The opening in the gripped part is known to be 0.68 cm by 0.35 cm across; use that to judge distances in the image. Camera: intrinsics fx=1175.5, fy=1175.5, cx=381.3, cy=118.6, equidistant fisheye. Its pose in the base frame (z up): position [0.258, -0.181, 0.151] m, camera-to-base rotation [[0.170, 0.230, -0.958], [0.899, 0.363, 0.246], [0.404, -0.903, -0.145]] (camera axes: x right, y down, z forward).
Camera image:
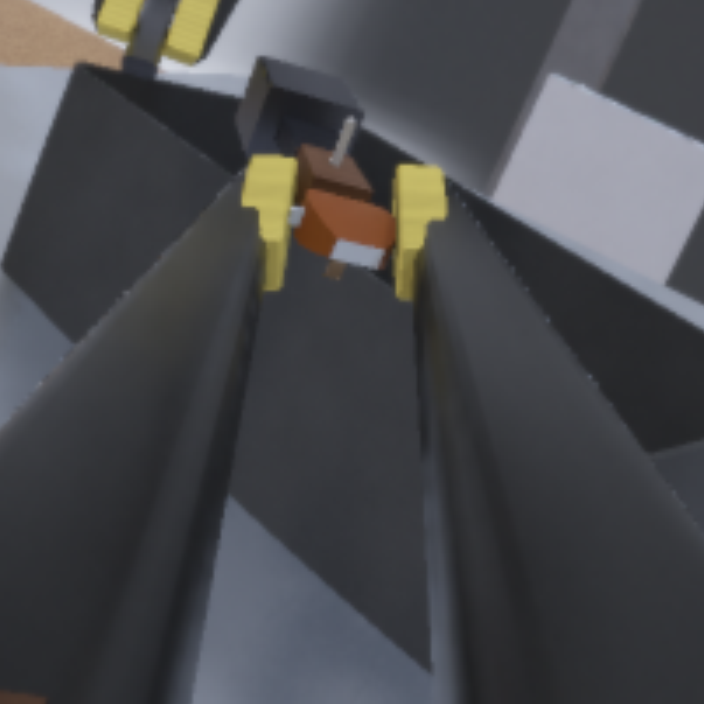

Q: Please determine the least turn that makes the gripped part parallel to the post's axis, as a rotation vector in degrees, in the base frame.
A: [-1, 1, -7]
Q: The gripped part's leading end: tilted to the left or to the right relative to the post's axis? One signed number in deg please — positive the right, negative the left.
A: -8
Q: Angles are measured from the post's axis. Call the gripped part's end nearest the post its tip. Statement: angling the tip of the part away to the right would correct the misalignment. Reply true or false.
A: true
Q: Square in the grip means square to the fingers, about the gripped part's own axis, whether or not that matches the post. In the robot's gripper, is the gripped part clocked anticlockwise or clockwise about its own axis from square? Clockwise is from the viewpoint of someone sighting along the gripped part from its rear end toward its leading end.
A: clockwise
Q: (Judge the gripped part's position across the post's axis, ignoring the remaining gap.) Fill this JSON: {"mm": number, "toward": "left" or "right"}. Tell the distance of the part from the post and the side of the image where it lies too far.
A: {"mm": 24.9, "toward": "right"}
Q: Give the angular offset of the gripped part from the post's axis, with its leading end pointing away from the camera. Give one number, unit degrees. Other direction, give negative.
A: -1
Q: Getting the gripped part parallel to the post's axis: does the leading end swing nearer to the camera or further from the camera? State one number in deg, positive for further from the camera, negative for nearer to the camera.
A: 1
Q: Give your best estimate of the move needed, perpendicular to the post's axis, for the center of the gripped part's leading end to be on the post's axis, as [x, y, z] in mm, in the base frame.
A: [-1.2, -24.5, -4.7]
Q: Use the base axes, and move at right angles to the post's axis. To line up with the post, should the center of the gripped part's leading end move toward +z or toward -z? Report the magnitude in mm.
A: 4.7 mm -z
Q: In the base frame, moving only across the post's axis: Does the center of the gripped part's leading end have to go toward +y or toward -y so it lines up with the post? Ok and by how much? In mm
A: 24.5 mm -y
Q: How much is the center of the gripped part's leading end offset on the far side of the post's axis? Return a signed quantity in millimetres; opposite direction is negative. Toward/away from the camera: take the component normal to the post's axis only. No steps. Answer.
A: 2.0
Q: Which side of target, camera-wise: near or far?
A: Far.
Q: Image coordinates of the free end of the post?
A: (138, 67)
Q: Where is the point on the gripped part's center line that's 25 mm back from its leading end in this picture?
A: (316, 161)
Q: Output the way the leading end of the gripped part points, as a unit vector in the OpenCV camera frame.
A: [-0.22, -0.36, 0.91]
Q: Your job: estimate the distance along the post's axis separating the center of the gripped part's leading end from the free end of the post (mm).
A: 1.1
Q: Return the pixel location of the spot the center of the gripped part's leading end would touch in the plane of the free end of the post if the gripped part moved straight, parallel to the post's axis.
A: (290, 98)
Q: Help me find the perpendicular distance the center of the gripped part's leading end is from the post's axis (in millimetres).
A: 25.0
